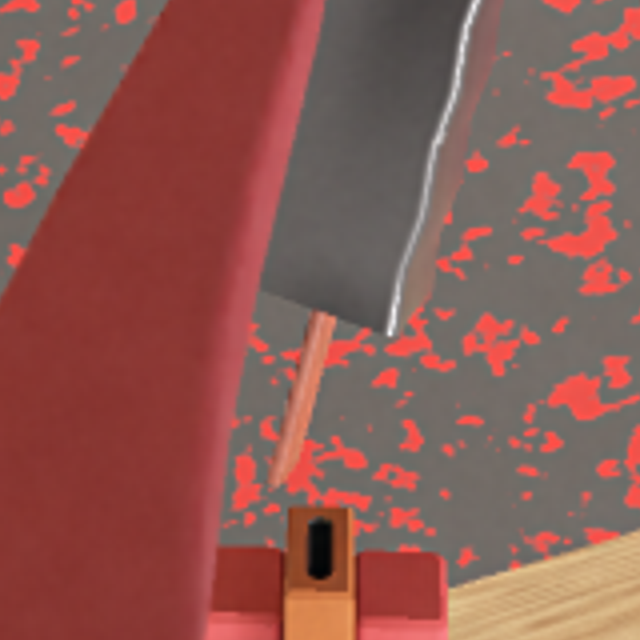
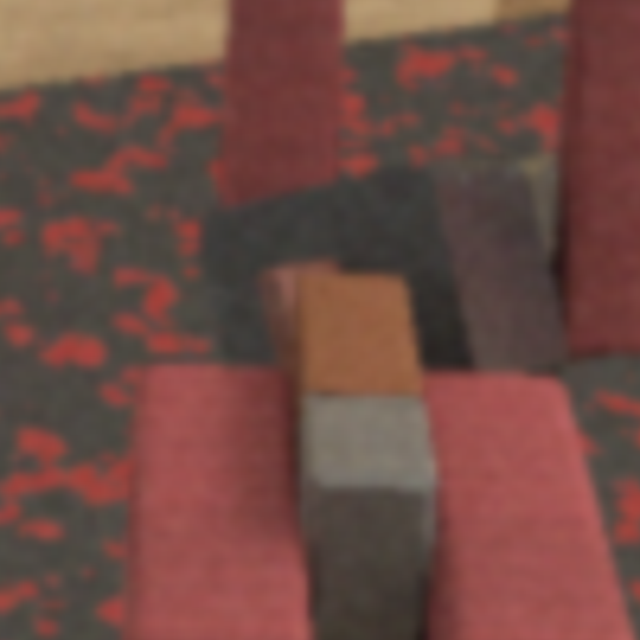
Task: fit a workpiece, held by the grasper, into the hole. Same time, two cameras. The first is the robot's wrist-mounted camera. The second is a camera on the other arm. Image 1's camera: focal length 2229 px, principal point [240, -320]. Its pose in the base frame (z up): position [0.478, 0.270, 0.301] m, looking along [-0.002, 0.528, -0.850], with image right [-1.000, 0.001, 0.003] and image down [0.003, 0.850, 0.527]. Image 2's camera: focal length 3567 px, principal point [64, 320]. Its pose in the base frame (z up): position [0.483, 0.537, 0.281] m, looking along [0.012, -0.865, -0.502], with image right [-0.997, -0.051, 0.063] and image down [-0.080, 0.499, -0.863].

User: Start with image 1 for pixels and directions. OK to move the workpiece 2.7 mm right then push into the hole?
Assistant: No. Swing the workpiece's back end 14° left and 16° towards the camera, pivoting on its tip. Twist it 17° counterclockwise, as seen from its back end. Then make that move, and slide it straight in.

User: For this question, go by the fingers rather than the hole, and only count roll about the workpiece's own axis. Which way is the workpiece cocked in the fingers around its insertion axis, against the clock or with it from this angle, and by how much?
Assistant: With the clock, 15°

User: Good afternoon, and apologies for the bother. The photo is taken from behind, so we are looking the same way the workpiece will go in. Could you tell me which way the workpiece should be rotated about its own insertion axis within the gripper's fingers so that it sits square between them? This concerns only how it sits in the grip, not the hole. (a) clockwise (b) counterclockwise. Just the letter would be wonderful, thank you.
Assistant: b
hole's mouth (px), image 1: [320, 547]
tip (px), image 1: [282, 472]
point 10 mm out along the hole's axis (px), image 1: [321, 430]
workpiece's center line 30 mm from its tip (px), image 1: [391, 59]
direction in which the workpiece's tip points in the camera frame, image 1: [-0.24, 0.96, 0.10]
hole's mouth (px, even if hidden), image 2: [344, 371]
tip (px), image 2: [279, 326]
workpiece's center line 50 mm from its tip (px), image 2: [453, 284]
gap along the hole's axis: 6.2 mm
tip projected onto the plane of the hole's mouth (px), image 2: [282, 373]
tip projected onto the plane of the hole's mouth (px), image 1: [281, 544]
